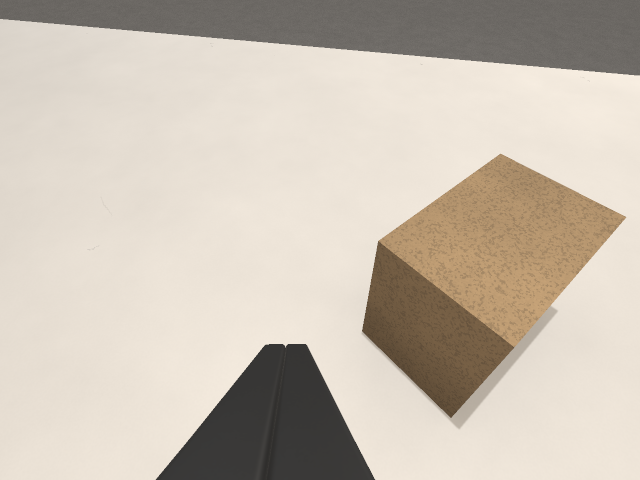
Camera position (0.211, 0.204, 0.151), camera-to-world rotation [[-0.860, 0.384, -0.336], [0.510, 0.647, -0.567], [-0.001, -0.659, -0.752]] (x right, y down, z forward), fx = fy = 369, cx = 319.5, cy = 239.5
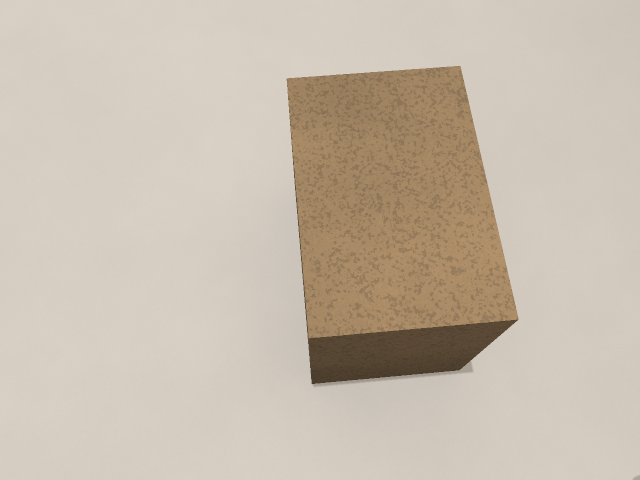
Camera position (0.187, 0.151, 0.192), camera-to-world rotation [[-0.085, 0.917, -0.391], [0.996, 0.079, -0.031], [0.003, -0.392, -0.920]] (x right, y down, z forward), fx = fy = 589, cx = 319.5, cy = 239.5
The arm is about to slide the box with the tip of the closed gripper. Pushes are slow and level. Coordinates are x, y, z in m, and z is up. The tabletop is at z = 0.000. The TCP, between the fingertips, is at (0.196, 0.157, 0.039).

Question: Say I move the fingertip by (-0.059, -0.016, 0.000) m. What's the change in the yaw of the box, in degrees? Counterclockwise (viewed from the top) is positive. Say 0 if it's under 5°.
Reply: -20

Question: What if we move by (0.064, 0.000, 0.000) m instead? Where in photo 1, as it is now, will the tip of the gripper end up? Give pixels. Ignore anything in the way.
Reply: (66, 479)

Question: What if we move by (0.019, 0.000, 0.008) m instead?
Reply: (223, 380)
